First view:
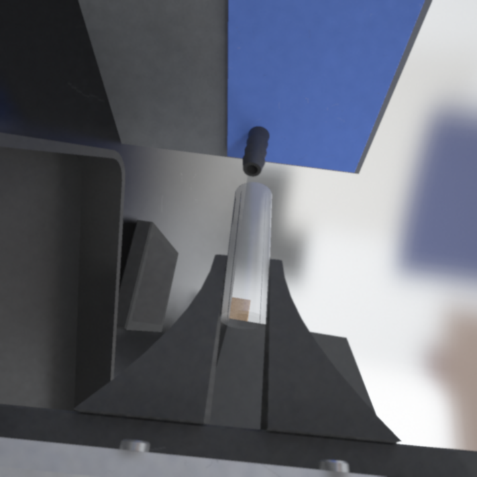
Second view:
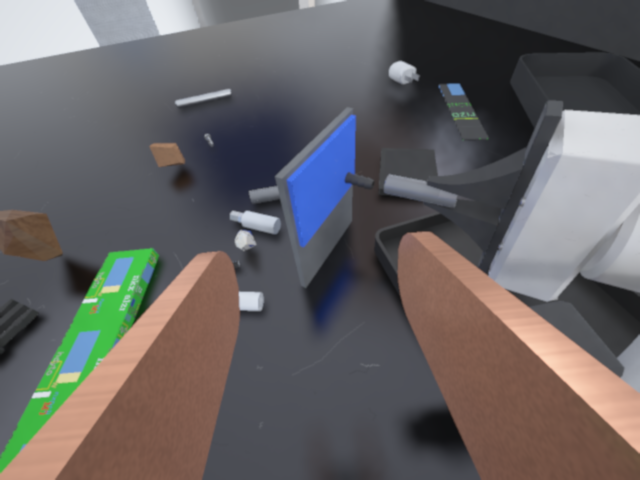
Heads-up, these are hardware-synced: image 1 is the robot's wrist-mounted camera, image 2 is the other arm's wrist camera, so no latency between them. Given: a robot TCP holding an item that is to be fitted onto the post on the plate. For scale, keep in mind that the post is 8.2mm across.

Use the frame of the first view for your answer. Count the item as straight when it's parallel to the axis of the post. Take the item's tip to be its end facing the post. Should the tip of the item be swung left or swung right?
It should be swung right.

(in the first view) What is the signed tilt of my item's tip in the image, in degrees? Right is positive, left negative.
-4.4°

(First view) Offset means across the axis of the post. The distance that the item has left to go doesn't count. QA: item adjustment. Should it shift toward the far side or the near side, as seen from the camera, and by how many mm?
Near side, 3 mm

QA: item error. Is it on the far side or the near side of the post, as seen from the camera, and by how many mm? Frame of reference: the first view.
Far side, 3 mm
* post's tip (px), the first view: [252, 169]
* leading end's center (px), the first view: [253, 194]
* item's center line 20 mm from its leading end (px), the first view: [249, 243]
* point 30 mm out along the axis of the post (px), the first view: [238, 238]
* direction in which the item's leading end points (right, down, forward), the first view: [0.08, -0.81, 0.58]
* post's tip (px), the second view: [372, 184]
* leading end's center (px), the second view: [387, 183]
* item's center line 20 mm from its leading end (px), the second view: [416, 189]
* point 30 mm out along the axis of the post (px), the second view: [416, 197]
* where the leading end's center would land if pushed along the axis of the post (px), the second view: [374, 180]
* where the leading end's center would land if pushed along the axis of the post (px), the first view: [256, 176]

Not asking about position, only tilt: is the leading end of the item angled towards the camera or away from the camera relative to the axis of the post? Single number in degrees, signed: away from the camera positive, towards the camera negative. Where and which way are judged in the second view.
1.9

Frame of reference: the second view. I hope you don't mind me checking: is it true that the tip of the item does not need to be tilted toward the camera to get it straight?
No
